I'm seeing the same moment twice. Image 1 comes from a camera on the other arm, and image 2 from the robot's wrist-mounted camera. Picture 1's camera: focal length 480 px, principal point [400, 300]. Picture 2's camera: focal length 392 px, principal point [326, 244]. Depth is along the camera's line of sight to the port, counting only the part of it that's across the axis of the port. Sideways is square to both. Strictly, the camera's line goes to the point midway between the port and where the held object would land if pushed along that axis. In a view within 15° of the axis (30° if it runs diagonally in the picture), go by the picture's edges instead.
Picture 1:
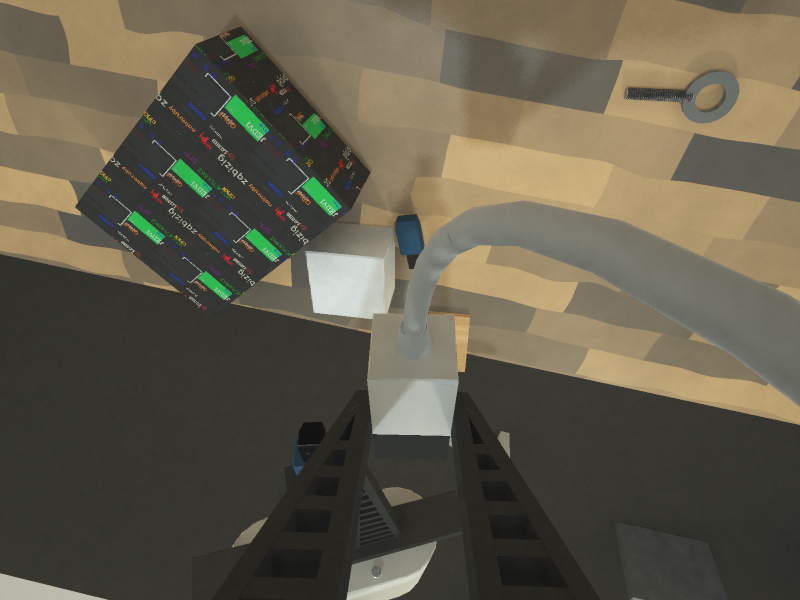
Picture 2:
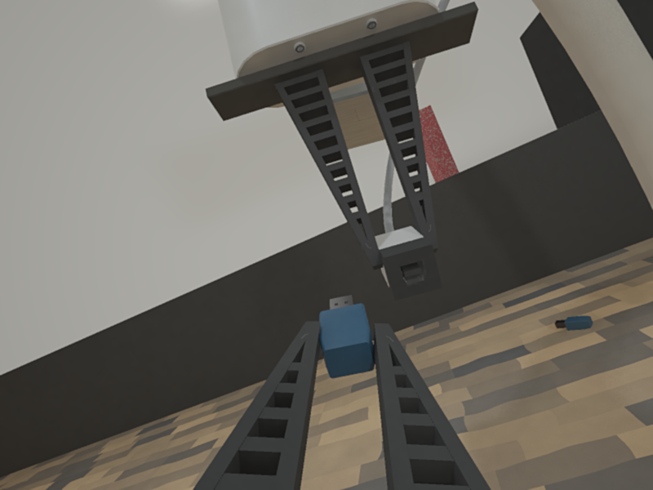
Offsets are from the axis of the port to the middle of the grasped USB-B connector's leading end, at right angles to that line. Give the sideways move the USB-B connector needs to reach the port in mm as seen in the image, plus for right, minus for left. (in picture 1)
+27.5 mm
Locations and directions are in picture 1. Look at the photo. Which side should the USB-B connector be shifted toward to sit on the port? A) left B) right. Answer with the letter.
B
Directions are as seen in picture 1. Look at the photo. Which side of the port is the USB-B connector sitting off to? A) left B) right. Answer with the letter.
A
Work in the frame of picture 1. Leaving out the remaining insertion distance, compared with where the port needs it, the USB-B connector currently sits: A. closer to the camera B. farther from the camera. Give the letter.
B
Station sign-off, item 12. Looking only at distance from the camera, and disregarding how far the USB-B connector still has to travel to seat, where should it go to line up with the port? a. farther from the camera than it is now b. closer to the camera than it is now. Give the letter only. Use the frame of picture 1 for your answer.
b
